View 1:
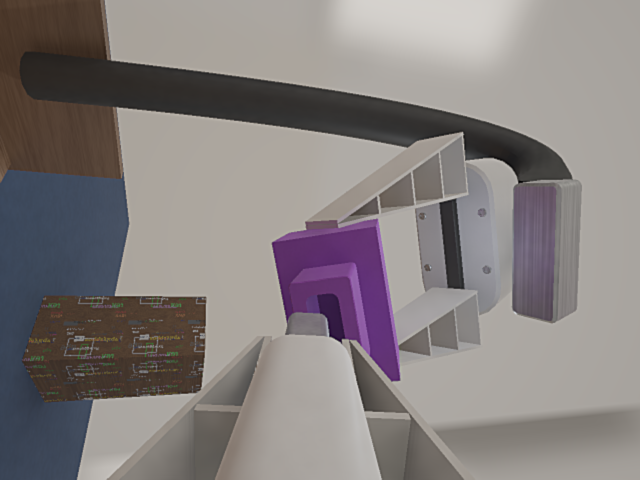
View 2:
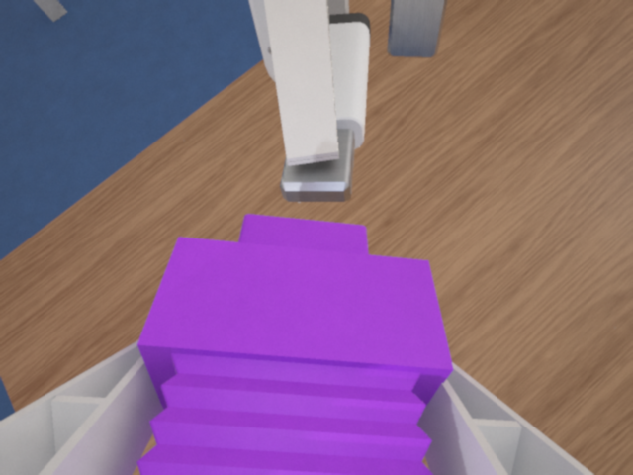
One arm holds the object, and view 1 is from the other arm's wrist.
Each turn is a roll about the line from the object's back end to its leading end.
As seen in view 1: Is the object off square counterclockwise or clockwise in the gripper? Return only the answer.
Counterclockwise
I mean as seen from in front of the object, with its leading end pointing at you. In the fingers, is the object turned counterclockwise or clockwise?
Counterclockwise
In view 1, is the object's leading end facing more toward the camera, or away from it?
Toward
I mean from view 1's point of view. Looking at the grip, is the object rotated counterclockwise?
Yes
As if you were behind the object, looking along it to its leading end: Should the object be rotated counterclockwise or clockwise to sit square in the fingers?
Counterclockwise
